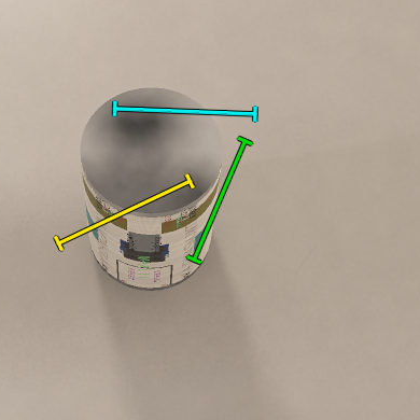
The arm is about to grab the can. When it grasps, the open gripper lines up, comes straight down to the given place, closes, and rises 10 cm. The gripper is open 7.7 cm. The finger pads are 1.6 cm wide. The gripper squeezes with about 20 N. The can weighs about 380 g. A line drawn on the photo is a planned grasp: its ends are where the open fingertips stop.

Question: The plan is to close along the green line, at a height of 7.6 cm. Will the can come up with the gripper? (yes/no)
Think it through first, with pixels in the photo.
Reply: Open fingertips: (194, 259) and (245, 141)
Way in: clear.
The fingers overlap it by 3.4 cm from their tips.
They meet a corner or a slope.
That's too steep for friction to hold.
Answer: no
